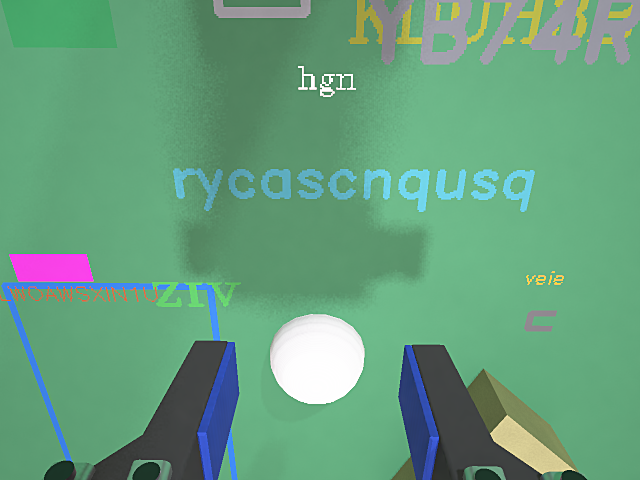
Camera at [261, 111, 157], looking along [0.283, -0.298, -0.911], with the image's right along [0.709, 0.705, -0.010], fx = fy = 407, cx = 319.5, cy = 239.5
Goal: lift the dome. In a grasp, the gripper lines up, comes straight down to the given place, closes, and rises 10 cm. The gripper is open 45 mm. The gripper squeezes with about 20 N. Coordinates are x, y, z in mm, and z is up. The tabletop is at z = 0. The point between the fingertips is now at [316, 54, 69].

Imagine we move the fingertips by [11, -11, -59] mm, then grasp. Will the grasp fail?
Yes.

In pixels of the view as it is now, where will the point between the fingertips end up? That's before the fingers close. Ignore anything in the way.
[321, 300]

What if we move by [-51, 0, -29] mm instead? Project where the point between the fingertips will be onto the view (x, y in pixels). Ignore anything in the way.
[199, 209]

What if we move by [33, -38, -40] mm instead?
[312, 396]
